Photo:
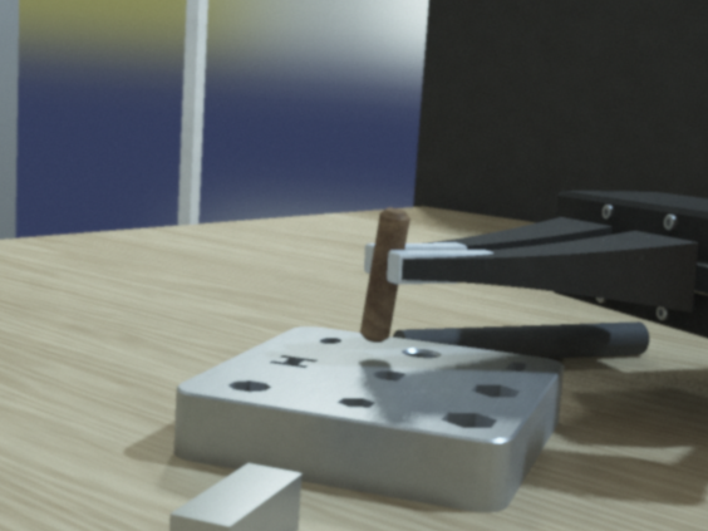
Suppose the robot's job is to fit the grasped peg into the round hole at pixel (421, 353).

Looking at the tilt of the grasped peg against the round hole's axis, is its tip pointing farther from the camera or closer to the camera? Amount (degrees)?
6° farther
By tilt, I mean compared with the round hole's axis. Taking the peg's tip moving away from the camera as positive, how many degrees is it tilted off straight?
6°
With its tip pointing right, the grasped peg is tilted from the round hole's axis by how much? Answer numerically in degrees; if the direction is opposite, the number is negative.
-6
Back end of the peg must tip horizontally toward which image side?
Left
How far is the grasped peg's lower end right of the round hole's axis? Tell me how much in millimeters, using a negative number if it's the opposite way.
-15.1
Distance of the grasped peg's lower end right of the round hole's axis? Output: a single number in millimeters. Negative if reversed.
-15.1
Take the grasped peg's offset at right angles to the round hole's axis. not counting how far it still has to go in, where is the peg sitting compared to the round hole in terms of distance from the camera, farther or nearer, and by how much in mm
nearer, 7.7 mm
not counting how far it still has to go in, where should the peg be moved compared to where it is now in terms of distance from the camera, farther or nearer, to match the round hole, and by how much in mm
farther, 7.7 mm
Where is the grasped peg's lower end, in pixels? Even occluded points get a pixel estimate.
(373, 339)
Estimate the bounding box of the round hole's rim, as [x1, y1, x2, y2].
[404, 349, 438, 357]
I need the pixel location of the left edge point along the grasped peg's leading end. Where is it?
(364, 337)
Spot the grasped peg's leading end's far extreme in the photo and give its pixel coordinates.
(374, 336)
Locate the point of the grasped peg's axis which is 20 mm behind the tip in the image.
(384, 277)
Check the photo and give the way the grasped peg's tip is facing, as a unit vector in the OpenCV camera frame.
[-0.16, 0.95, 0.28]
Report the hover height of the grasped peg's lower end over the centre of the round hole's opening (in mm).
5.1
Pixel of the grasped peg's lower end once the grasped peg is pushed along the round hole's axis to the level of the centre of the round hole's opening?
(372, 355)
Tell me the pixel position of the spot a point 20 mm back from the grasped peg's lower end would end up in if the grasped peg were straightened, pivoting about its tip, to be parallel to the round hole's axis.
(378, 275)
